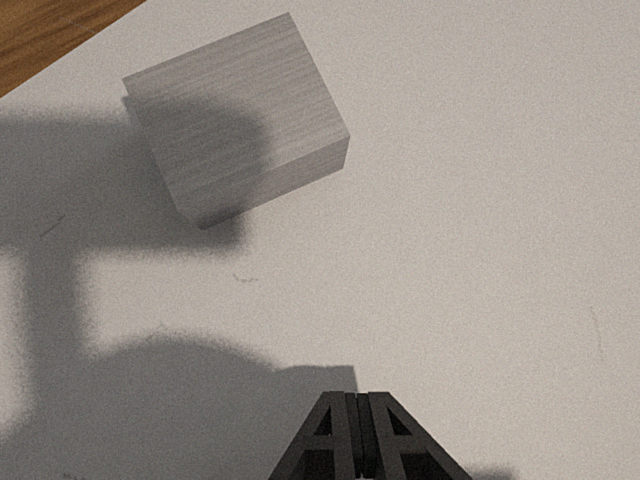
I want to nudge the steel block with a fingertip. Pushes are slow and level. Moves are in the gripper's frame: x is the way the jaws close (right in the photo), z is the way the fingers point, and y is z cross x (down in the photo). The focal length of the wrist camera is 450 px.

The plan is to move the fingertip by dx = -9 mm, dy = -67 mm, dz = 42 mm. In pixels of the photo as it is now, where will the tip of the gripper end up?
(317, 65)

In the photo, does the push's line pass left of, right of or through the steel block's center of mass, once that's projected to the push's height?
Right of it

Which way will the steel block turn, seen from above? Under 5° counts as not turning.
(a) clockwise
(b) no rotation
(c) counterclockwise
c
